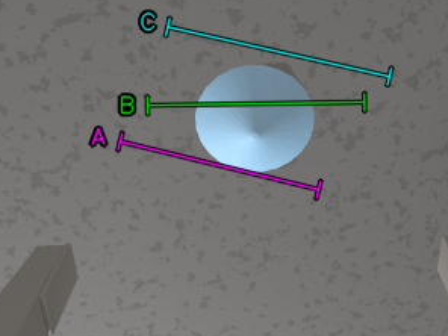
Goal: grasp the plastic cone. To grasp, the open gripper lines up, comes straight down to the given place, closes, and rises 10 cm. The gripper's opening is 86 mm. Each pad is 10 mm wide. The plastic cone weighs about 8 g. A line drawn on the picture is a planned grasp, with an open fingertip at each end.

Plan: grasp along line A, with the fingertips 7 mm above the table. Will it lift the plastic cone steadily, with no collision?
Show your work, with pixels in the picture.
Open fingertips: [120, 141] and [318, 189]
Way in: clear.
Between the pads: nothing. They close 2 mm short of it.
Answer: No
